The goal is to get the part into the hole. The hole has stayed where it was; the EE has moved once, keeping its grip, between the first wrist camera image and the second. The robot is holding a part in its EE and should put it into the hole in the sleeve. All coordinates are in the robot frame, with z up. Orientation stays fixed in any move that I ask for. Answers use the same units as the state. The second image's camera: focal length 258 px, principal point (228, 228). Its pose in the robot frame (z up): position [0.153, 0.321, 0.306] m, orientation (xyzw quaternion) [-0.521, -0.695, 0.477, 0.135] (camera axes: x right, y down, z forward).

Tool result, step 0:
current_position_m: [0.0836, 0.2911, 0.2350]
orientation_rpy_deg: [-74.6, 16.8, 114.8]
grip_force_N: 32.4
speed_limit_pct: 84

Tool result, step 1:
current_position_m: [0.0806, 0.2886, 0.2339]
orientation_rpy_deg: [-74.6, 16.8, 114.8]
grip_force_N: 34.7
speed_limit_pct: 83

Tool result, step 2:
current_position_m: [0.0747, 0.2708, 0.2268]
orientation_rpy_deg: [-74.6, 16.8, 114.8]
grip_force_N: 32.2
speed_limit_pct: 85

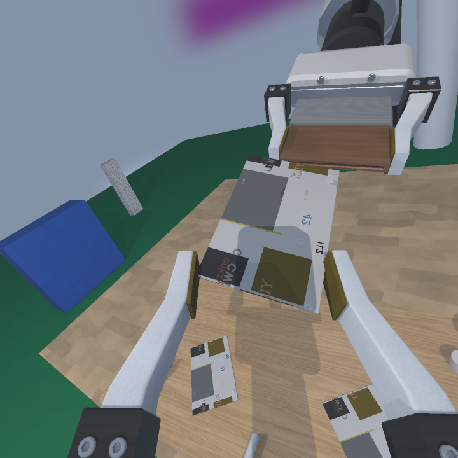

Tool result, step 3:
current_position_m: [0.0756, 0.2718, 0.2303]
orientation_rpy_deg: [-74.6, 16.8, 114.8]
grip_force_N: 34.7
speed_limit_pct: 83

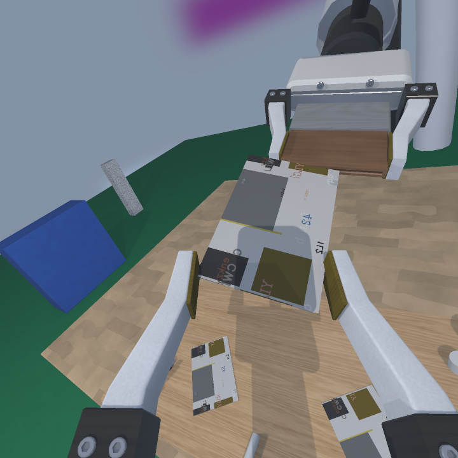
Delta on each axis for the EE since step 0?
[-0.0080, -0.0193, -0.0047]

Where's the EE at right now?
[0.0756, 0.2718, 0.2303]
